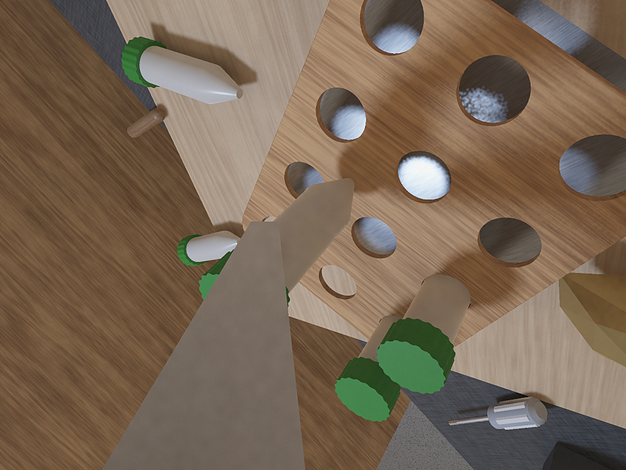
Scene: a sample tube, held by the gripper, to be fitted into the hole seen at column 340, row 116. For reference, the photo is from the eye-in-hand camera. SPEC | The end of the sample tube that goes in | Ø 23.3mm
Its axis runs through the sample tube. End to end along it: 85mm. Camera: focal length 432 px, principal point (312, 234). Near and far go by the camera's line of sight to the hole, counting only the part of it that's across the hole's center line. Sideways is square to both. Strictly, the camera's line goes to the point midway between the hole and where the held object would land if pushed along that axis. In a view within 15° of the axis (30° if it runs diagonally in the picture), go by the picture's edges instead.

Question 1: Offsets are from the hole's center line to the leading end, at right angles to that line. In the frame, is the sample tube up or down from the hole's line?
It's down from the line in the frame.
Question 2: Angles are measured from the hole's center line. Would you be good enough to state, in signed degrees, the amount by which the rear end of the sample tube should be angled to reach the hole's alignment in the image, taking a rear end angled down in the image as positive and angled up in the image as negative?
-2°
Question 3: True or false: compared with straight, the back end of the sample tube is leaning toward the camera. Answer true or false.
false
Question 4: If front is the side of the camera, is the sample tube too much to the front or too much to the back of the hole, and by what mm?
Too much to the back, 19.5 mm.
